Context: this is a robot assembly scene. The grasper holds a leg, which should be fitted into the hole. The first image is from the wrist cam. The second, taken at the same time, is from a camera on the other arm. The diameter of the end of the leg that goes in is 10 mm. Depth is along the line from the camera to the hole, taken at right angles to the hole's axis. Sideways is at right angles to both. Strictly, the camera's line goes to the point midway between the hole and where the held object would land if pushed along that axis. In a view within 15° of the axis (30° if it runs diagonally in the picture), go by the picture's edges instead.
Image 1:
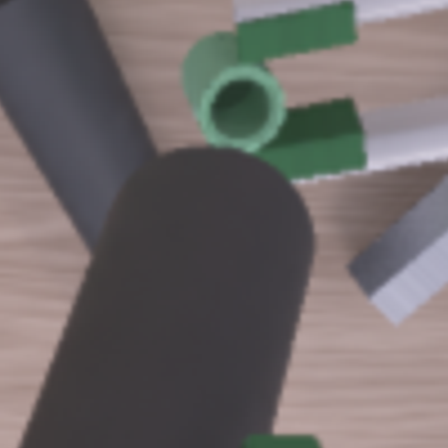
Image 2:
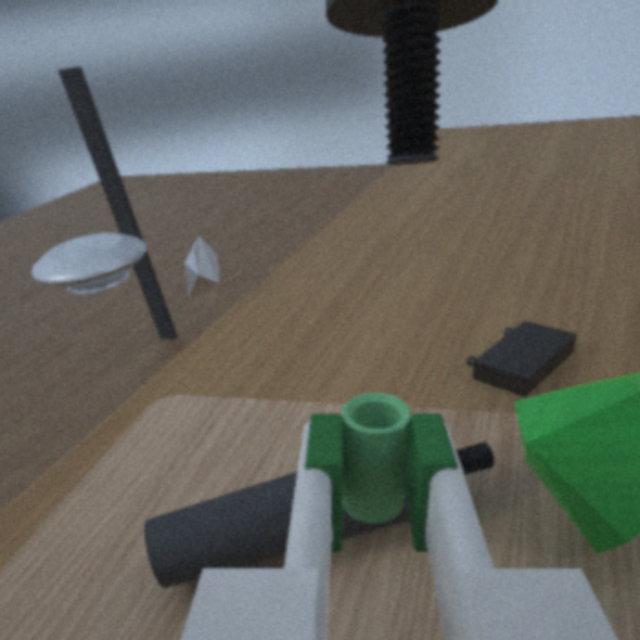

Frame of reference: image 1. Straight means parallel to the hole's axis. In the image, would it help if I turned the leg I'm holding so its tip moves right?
No

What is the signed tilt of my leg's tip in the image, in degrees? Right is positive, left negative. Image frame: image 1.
16°

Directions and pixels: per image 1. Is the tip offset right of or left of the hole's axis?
Left

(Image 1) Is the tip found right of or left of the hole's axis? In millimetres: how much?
Left, 6.4 mm

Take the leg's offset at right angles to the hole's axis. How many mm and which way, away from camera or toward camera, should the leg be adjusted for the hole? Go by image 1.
7.7 mm away from the camera.

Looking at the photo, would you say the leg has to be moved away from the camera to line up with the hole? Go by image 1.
Yes
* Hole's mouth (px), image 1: (241, 110)
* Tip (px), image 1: (229, 177)
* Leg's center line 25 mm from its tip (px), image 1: (205, 254)
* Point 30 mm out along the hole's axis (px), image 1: (269, 160)
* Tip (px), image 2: (412, 162)
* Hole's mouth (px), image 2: (376, 411)
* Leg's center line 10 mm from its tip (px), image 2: (412, 98)
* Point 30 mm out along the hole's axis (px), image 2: (381, 282)
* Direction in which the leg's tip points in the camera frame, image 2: [0.06, 0.92, 0.38]
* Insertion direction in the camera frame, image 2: [0.00, 0.78, 0.62]
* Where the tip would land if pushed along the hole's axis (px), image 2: (397, 390)
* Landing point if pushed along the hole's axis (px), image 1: (190, 92)
